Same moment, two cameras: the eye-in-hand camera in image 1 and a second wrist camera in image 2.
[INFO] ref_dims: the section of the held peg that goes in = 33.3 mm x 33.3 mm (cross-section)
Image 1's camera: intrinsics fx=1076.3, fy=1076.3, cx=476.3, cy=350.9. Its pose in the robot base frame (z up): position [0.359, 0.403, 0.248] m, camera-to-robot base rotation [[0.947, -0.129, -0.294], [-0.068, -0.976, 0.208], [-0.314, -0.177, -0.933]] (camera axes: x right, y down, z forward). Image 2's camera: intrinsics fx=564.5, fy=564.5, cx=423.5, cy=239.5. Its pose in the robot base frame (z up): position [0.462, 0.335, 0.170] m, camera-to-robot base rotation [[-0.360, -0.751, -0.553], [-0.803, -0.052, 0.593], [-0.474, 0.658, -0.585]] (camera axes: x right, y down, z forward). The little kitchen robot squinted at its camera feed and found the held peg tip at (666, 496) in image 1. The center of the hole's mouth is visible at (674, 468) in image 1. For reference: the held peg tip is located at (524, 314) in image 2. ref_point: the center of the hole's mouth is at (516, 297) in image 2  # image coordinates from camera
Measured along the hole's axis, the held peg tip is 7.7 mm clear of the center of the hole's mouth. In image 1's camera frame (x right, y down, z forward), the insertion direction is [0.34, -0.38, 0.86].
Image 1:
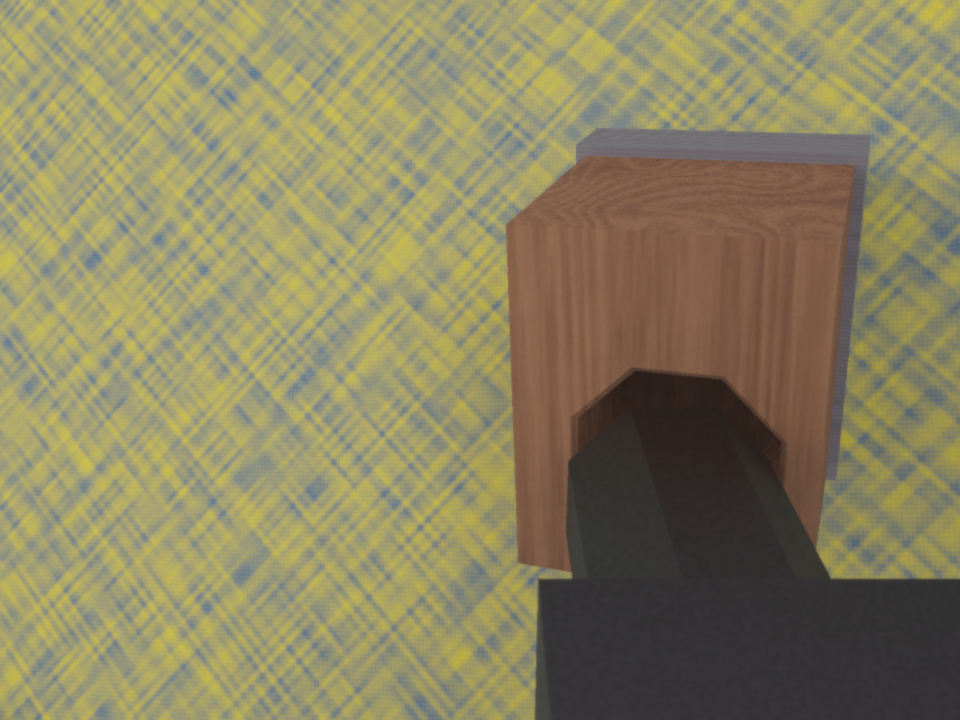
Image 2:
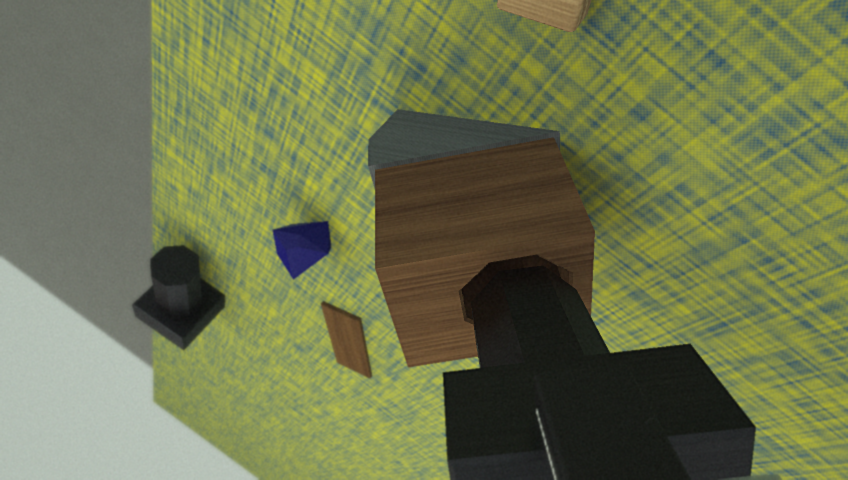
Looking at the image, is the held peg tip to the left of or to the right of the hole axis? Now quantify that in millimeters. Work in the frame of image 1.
0 mm
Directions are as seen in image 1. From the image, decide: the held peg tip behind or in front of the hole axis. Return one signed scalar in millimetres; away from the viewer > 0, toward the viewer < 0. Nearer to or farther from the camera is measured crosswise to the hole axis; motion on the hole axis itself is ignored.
1
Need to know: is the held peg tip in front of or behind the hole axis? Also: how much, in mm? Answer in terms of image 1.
behind, 1 mm
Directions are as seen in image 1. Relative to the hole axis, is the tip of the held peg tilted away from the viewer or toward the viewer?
away
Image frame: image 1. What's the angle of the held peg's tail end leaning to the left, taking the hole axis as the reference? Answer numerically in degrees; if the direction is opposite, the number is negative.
-19
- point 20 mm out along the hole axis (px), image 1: (650, 528)
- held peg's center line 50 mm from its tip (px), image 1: (730, 699)
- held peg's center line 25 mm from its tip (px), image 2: (539, 360)
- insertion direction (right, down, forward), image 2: [-0.07, -0.67, 0.74]
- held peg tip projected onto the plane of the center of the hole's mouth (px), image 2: (520, 296)
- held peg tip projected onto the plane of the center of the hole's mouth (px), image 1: (674, 474)
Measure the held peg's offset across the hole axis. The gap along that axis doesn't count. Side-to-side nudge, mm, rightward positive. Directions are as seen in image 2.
-1 mm
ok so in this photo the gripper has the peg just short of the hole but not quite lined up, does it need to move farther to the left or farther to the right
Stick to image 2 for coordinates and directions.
farther to the left
